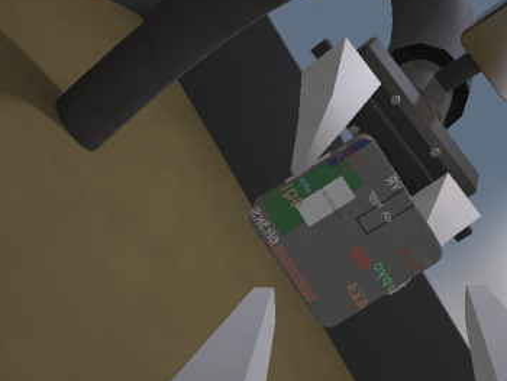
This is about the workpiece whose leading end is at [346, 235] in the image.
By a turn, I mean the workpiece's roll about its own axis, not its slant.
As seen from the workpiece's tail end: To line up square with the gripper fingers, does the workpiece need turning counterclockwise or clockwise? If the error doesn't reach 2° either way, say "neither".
clockwise
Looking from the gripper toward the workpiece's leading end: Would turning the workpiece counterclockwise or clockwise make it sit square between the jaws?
clockwise
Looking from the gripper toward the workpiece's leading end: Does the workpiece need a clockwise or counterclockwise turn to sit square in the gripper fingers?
clockwise
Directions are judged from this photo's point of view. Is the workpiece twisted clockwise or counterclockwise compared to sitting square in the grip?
clockwise
